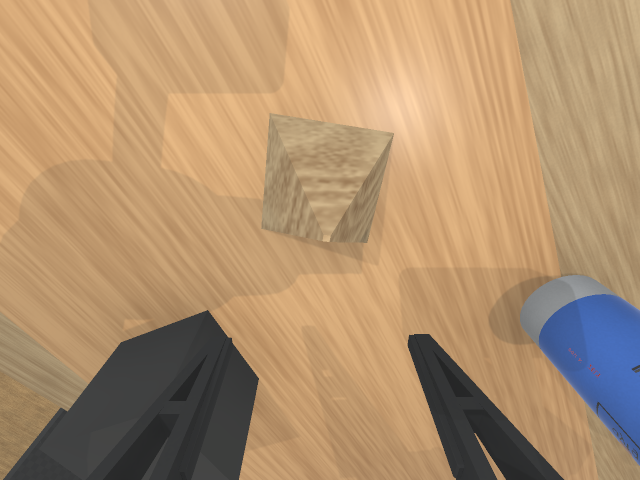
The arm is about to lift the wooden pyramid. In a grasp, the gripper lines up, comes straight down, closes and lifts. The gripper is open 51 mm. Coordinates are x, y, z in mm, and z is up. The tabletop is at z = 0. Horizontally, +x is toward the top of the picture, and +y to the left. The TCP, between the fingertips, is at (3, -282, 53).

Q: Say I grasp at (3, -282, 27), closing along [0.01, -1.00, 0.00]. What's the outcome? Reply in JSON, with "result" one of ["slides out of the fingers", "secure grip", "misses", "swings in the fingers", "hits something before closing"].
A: {"result": "misses"}
